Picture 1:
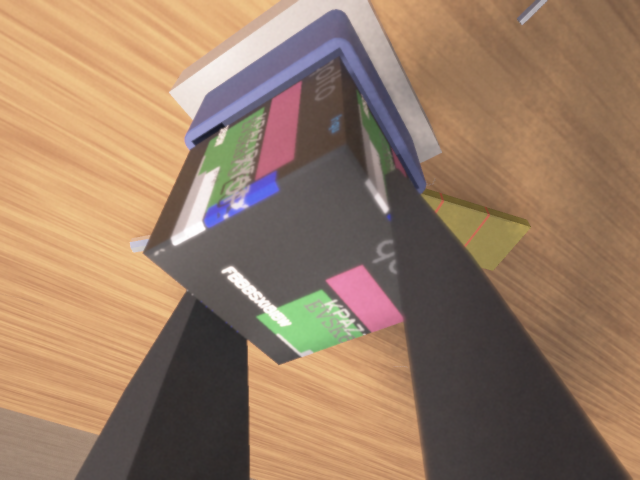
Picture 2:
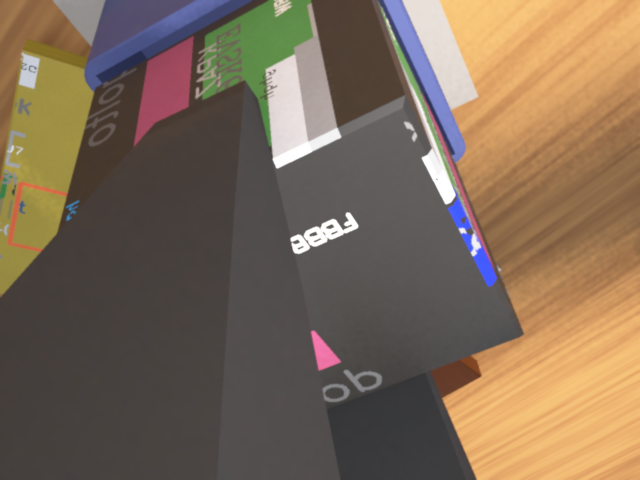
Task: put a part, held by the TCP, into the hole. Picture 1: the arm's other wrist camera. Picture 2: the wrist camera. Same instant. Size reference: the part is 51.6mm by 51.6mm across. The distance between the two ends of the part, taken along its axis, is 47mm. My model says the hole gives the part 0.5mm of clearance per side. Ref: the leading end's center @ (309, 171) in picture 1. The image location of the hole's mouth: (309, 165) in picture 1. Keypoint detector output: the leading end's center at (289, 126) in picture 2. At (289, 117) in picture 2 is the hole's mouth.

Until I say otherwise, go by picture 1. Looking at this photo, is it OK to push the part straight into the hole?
Yes. It's lined up and straight, so guide it straight in.
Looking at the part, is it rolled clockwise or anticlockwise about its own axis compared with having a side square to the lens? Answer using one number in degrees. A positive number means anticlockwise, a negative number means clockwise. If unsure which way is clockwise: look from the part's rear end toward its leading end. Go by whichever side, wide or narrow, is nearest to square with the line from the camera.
35
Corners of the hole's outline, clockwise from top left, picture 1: (191, 141), (339, 46), (419, 188), (288, 249)
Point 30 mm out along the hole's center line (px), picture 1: (306, 225)
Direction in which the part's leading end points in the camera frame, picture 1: [0.01, -0.66, 0.75]
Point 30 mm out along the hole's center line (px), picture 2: (301, 217)
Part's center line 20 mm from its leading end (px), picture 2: (296, 191)
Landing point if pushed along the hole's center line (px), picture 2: (288, 117)
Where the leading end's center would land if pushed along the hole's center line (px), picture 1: (309, 166)
